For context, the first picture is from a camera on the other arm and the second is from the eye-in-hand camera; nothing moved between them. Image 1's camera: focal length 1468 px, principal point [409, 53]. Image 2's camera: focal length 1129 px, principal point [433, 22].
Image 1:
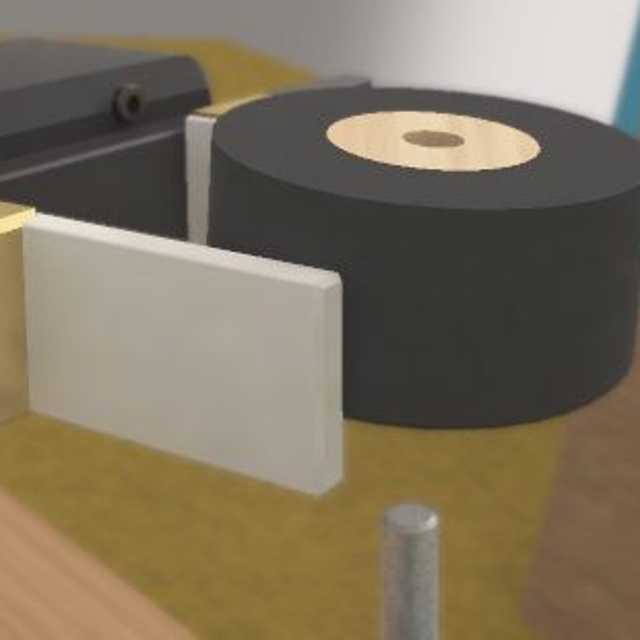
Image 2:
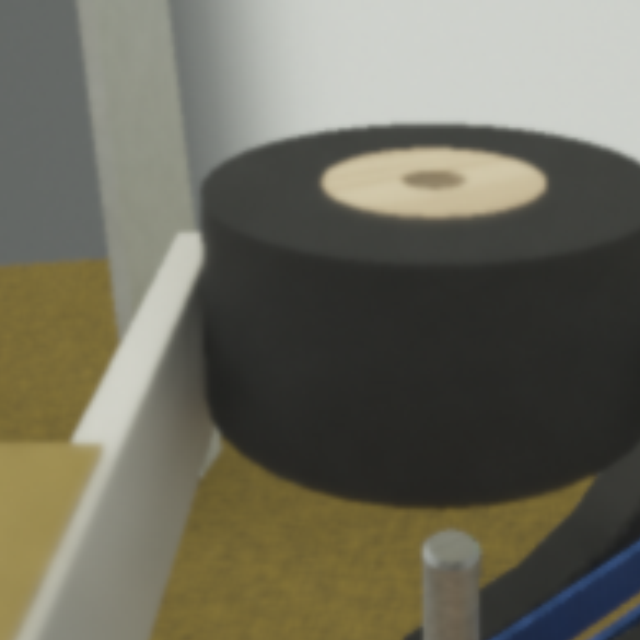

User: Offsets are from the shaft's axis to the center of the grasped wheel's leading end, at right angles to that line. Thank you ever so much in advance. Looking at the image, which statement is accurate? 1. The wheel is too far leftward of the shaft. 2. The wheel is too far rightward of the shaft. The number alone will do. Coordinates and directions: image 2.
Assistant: 1
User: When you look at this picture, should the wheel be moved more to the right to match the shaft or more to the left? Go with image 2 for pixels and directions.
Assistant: right
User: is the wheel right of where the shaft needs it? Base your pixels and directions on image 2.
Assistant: no
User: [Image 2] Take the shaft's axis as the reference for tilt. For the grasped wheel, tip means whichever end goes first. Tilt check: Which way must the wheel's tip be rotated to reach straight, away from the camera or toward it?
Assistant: The tip must be rotated 5° away from the camera.
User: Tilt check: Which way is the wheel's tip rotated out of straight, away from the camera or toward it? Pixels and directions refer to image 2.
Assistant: The tip is rotated 5° toward the camera.
